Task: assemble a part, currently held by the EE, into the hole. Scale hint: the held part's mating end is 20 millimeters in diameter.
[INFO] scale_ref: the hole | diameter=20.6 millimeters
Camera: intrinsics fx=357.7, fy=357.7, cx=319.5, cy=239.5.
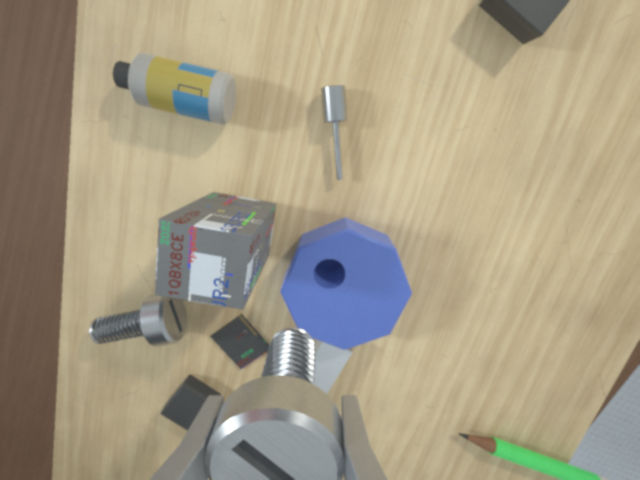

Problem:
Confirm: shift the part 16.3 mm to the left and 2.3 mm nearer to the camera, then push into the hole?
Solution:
No. That move goes the wrong way. Shift the part 16.3 mm to the right and 2.3 mm nearer to the camera. Then slide it straight in.

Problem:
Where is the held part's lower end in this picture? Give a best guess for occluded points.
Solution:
[292, 346]

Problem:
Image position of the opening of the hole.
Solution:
[329, 273]

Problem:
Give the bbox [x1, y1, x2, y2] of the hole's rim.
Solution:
[313, 258, 345, 288]

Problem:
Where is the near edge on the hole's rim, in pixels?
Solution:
[330, 258]

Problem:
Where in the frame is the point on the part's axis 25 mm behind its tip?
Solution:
[286, 386]

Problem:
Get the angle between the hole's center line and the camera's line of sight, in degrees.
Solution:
21.6°

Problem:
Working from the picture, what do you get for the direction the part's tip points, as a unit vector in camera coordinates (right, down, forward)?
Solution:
[0.01, -0.28, 0.96]

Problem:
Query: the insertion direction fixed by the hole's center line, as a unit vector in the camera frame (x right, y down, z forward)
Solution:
[0.02, -0.28, 0.96]

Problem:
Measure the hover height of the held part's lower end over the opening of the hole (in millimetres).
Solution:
81.1 mm

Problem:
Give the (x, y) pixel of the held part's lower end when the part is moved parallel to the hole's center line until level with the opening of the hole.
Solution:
[304, 275]
